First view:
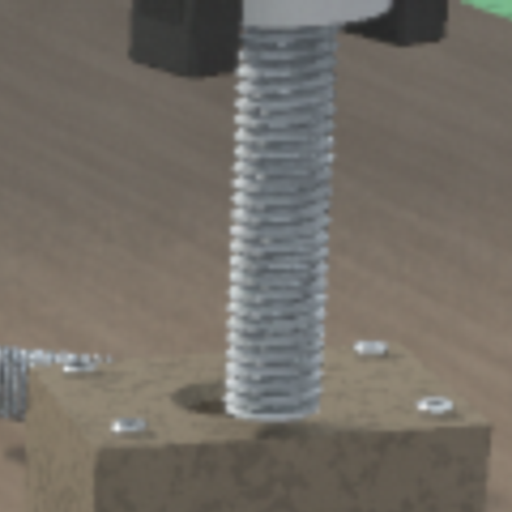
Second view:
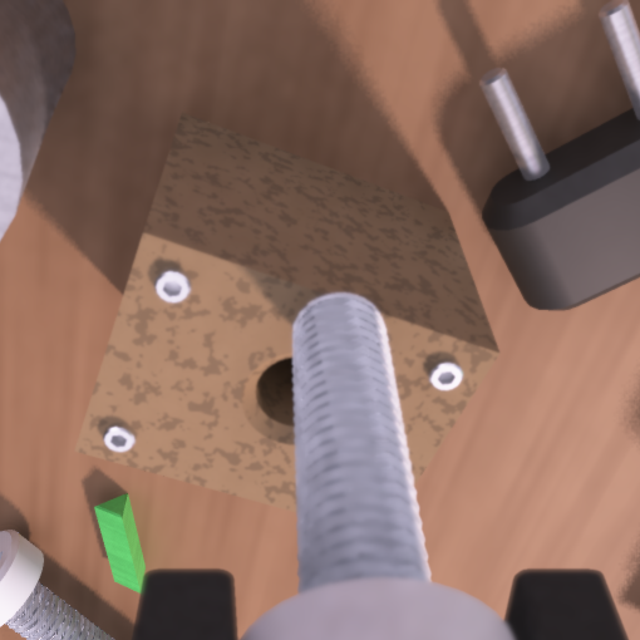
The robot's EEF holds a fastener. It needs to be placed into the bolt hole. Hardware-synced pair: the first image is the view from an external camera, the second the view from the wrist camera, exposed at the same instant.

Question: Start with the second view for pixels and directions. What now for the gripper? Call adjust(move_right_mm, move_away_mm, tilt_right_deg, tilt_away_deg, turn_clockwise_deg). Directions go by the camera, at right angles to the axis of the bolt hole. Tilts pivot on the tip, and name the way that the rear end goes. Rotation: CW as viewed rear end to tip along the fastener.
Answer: adjust(-5.6, 13.5, -1, -1, 0)
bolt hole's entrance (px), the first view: [235, 398]
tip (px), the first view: [272, 409]
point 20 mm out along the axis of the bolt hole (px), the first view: [245, 244]
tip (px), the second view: [338, 329]
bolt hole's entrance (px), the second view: [299, 401]
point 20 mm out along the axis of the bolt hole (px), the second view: [301, 502]
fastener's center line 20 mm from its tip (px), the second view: [349, 432]
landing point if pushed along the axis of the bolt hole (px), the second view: [337, 317]
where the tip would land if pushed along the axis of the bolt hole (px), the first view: [271, 431]
